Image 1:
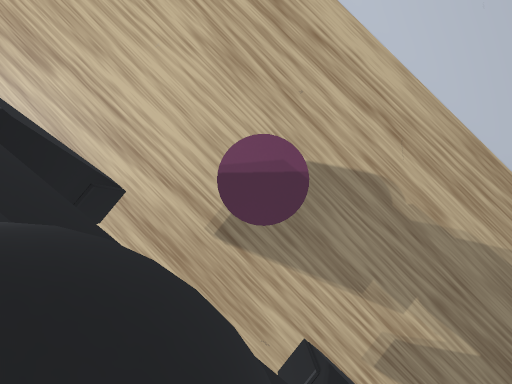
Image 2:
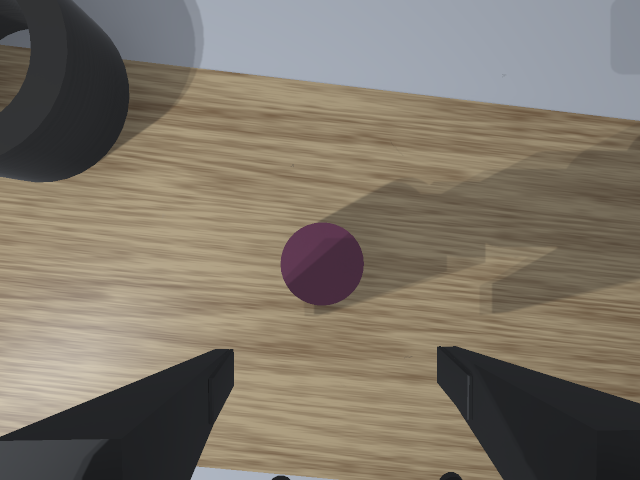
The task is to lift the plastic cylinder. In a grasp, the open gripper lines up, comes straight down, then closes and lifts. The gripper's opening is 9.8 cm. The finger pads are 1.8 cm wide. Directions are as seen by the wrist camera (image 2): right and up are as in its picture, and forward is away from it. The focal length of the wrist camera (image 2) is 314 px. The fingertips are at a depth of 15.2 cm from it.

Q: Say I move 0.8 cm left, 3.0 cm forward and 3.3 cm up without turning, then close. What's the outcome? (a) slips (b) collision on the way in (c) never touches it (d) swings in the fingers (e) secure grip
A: e

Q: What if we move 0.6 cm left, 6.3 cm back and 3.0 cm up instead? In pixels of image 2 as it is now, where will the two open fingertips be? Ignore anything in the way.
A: (153, 350) and (498, 346)

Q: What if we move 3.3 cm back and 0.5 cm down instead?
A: (210, 415) and (468, 411)

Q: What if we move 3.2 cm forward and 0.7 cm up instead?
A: (249, 332) and (416, 330)

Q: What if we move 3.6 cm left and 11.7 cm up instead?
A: (159, 122) and (362, 122)

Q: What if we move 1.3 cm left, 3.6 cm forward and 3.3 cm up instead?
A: (229, 287) and (393, 286)

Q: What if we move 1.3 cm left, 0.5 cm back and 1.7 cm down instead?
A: (204, 408) and (414, 405)
